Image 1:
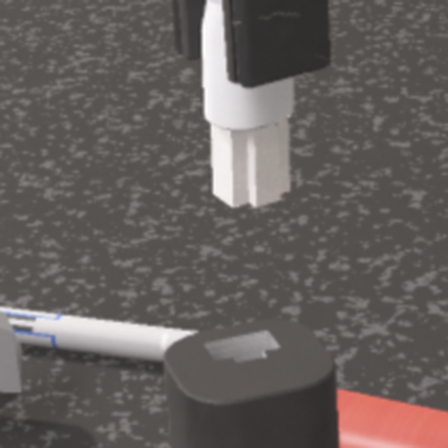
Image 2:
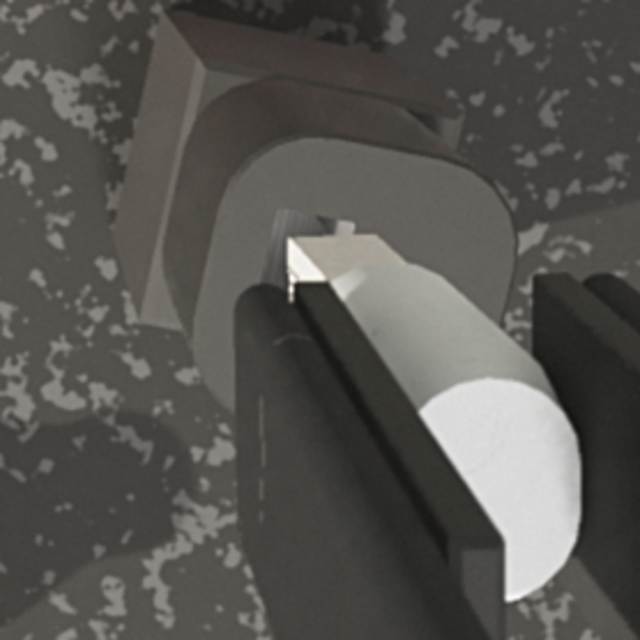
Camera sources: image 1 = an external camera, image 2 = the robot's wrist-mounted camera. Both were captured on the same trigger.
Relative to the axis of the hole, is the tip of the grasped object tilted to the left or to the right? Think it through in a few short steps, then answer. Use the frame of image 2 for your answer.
Tip at [332, 309]
30 mm back along its center line: [451, 448]
If it were straight, that would be at [427, 455]
The difference has a component of 23.7 px to the right
At about 16.55 px/mm, that's 23.7 / 16.55 = 1.4 mm
Its tail end leans asin(1.4 / 30) = 3° that way, so its tip points to the left
Answer: left
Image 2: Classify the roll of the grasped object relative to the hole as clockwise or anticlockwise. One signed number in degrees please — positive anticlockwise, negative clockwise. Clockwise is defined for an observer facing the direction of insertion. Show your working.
Across its tip, its midline runs from [275, 312] to [389, 307]
Matched to the hole, that would run from [276, 299] to [388, 320]
So it's rolled about 13° anticlockwise
Answer: 13
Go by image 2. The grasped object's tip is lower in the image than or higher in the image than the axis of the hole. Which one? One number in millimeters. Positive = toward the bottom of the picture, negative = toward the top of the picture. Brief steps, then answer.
Tip at [332, 309], hole at [301, 279]
Gap along the axis ≈ 27.4 mm
Pushed straight in, it lands at [274, 220]
Its miss has a component of 58.9 px toward the top of the picture
Scale that way ≈ 10.78 px/mm
Offset = 58.9 / 10.78 = 5.5 mm
Answer: -5.5
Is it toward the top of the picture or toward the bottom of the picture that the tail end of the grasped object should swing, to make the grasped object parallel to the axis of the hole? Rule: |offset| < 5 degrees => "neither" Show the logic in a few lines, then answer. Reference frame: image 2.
Tip at [332, 309]
30 mm back along its center line: [451, 448]
If it were straight, that would be at [427, 455]
The difference has a component of 6.6 px toward the top of the picture
At about 15.91 px/mm, that's 6.6 / 15.91 = 0.4 mm
Its tail end leans asin(0.4 / 30) = 1° that way, so its tip points toward the bottom of the picture
Answer: neither
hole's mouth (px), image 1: [241, 345]
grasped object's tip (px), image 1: [251, 193]
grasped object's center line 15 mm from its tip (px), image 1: [249, 115]
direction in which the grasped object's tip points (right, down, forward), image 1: [0.04, 0.89, 0.45]
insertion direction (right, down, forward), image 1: [0.07, 0.91, 0.42]
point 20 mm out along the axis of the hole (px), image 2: [345, 349]
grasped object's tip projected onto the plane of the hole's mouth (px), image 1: [261, 331]
